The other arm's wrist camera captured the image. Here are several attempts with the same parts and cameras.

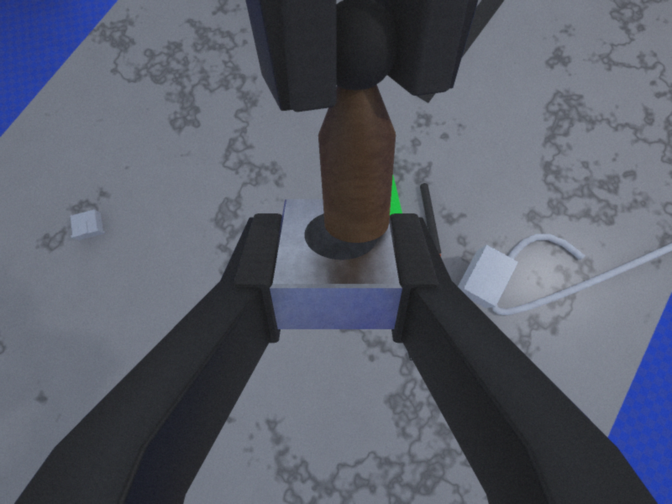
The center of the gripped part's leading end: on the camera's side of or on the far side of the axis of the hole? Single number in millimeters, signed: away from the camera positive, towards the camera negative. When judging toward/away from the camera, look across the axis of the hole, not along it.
3.3
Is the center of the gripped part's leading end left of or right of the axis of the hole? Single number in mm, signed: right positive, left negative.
3.7
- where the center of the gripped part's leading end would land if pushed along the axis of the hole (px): [356, 225]
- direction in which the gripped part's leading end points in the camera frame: [0.04, 0.74, 0.67]

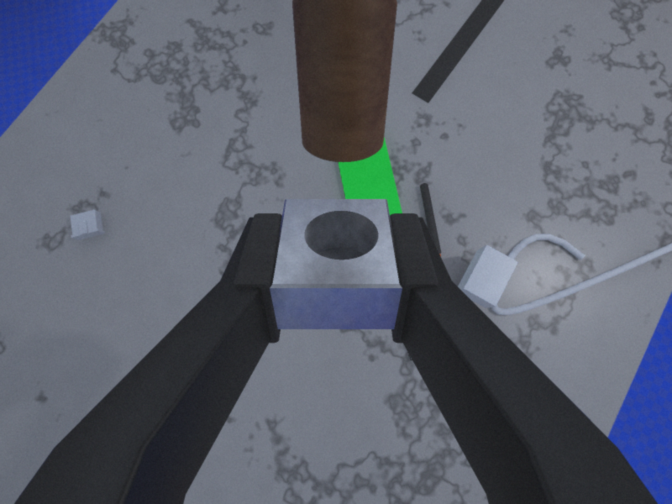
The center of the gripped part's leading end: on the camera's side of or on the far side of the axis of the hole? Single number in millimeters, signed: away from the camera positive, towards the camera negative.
0.0
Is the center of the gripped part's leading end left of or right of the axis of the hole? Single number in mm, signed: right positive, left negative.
0.0
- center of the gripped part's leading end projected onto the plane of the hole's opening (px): [341, 233]
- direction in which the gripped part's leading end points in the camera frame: [0.00, 0.71, 0.70]

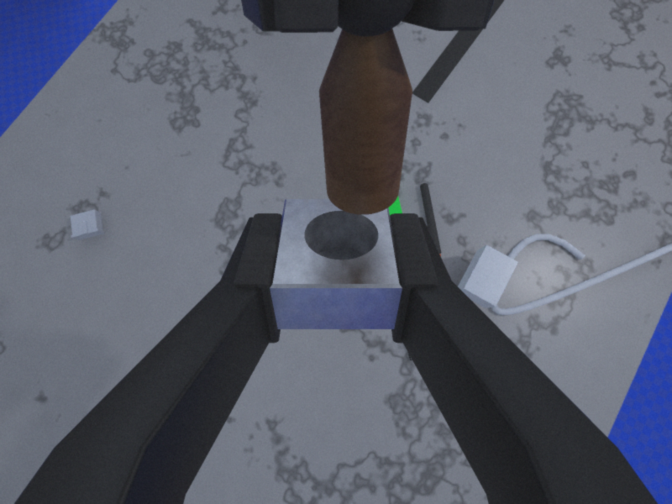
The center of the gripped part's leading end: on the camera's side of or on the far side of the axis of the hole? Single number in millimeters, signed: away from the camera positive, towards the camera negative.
1.2
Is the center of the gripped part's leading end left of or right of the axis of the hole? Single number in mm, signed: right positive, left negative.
4.5
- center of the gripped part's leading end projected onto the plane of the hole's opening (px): [360, 230]
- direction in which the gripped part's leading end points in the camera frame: [0.04, 0.61, 0.79]

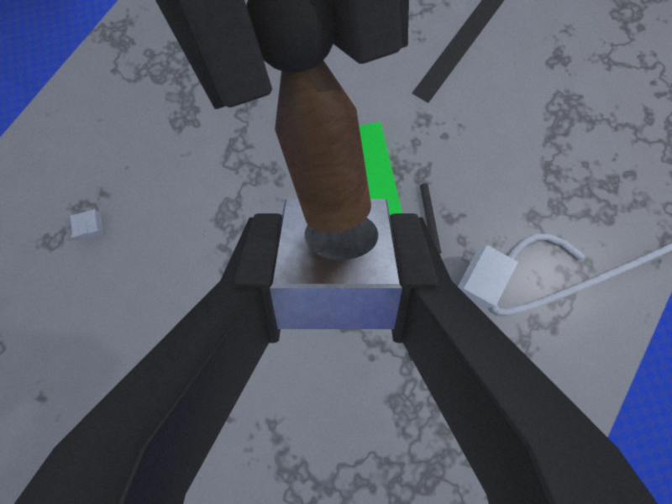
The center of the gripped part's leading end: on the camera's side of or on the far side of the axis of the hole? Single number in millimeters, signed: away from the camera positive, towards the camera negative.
1.5
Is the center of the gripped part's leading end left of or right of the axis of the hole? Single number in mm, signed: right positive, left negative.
-0.9
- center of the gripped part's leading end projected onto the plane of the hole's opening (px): [337, 229]
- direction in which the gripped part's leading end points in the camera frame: [0.19, 0.68, 0.71]

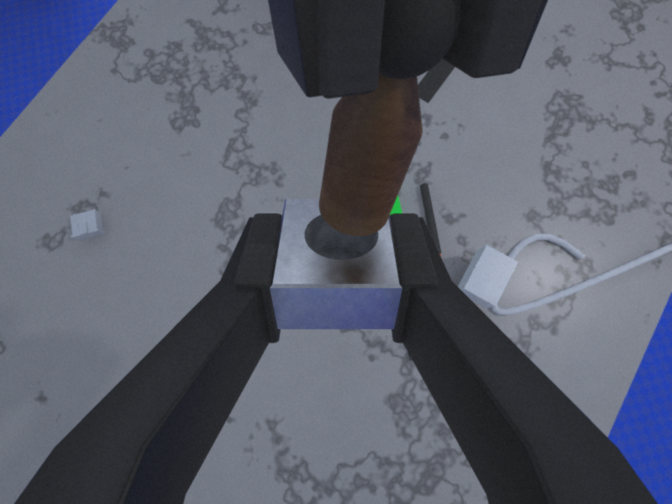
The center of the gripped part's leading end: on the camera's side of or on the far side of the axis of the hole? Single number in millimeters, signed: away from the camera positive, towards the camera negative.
-0.9
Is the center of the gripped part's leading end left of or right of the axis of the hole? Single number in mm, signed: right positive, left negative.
2.7
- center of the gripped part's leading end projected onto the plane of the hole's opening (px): [352, 236]
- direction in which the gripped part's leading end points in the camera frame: [-0.14, 0.56, 0.82]

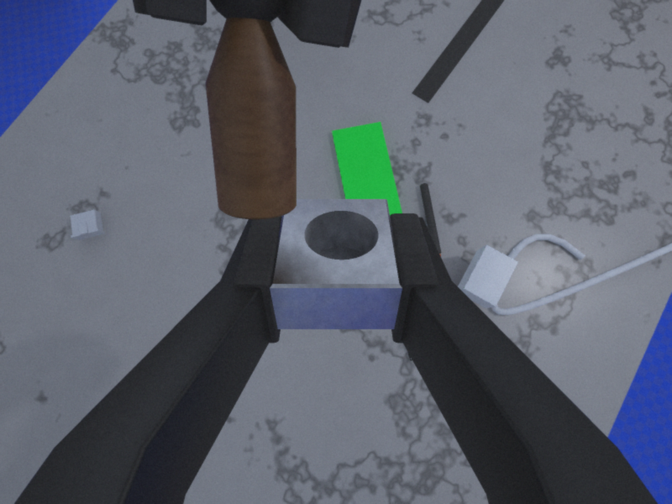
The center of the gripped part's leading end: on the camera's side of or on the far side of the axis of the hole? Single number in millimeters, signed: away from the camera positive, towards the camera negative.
-3.0
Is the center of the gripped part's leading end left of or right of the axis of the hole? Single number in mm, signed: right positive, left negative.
-18.1
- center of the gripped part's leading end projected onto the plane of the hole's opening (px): [266, 248]
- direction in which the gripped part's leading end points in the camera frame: [-0.05, 0.89, 0.45]
